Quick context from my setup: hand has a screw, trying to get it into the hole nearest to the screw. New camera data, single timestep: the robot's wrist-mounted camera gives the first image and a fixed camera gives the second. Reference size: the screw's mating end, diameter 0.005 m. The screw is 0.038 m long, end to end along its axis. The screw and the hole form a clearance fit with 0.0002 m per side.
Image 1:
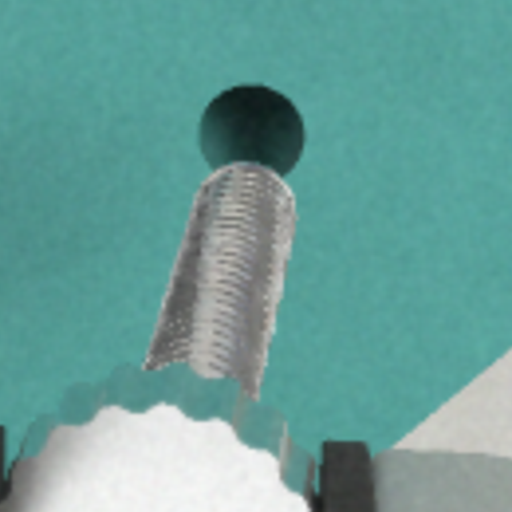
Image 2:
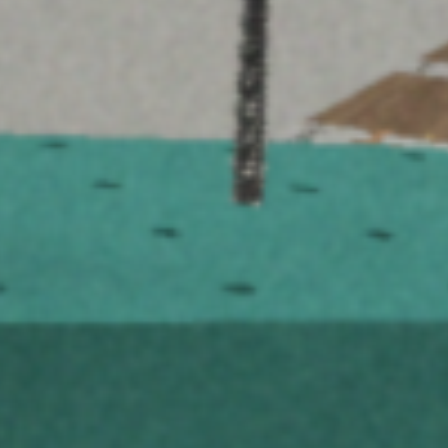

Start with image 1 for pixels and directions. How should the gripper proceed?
Tilt the screw's rear end 4° right, pivoting on its tip. Then push it straight in.
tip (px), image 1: (246, 209)
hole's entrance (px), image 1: (251, 135)
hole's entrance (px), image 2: (238, 288)
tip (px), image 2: (247, 203)
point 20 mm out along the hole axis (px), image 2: (252, 144)
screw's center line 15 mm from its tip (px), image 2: (252, 94)
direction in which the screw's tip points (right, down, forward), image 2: [-0.05, 1.00, 0.03]
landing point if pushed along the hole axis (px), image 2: (238, 288)
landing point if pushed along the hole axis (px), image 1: (251, 131)

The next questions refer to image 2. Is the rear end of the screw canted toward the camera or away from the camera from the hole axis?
away

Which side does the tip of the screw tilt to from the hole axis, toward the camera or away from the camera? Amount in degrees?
2° toward

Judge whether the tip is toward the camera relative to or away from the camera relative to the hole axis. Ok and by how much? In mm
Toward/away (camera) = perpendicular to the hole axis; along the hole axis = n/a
0 mm

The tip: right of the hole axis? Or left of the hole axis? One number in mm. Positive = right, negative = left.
0
